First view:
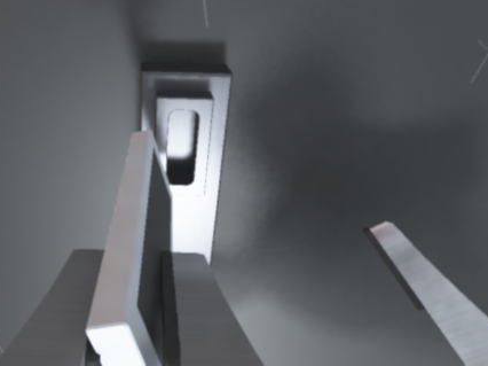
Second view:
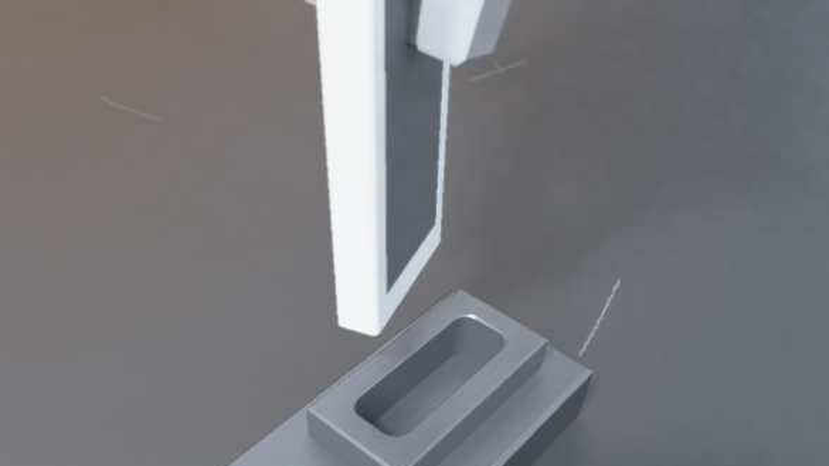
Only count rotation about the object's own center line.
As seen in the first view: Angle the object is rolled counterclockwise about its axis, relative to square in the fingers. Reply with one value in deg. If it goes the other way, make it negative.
18
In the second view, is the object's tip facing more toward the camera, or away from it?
Away
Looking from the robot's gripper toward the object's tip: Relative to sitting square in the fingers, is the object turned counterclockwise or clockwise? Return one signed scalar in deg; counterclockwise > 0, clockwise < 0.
18
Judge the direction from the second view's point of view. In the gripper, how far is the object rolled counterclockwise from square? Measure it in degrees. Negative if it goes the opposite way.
18
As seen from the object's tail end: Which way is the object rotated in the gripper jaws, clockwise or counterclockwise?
Counterclockwise
